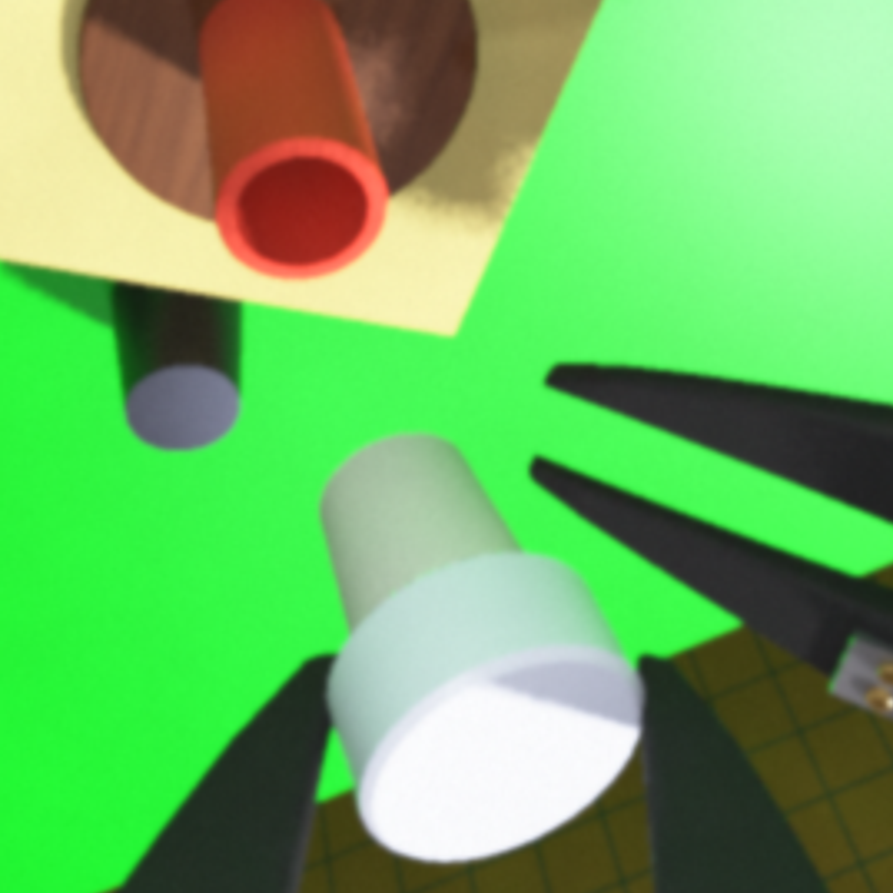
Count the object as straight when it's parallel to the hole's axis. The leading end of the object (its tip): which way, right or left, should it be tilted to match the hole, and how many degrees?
Right, 8°
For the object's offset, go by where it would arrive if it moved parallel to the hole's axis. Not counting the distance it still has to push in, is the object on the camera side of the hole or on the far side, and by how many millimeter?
On the camera side, 4.2 mm.
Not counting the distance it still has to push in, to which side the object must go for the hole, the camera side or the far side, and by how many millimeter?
To the far side, 4.2 mm.
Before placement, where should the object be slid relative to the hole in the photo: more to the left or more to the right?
It should be slid more to the left.
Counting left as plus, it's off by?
-4.5 mm
